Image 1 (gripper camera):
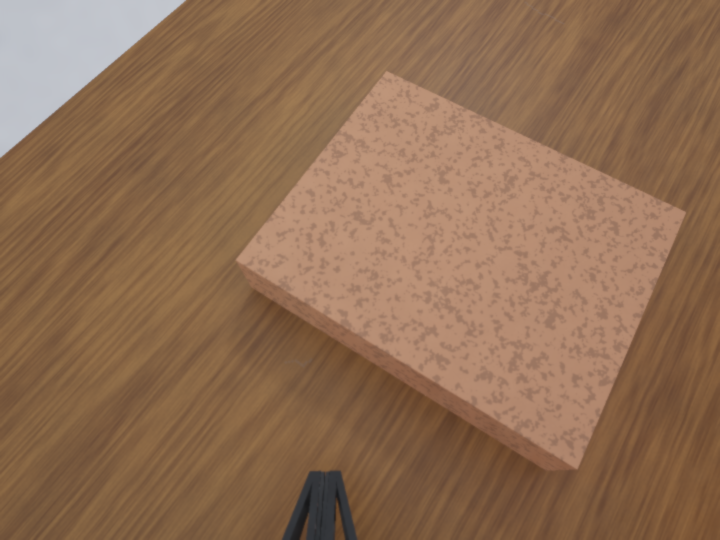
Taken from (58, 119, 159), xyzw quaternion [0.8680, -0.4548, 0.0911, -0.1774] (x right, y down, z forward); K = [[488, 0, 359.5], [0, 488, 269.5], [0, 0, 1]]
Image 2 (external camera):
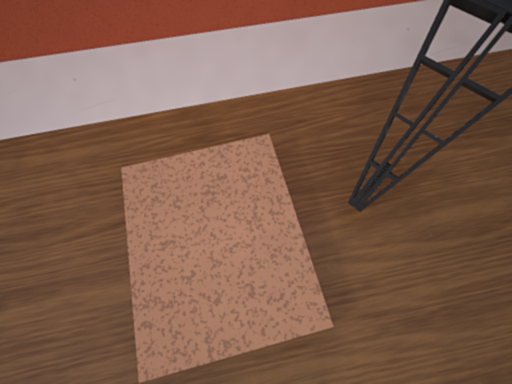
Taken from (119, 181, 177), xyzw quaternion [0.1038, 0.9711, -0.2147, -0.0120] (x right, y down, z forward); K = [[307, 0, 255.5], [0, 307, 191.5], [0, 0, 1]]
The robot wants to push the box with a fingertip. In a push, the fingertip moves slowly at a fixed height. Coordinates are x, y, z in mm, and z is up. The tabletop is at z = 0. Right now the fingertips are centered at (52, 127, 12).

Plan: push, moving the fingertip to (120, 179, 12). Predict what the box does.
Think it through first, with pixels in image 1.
The push goes from (325, 478) to (319, 211).
In image 1, it goes mostly up.
The center of mass is at (458, 251).
The push's line passes left of the center of mass.
Pushing up, left of the center of mass, turns it clockwise.
Answer: It slides, and turns clockwise by about 30° (seen from above).
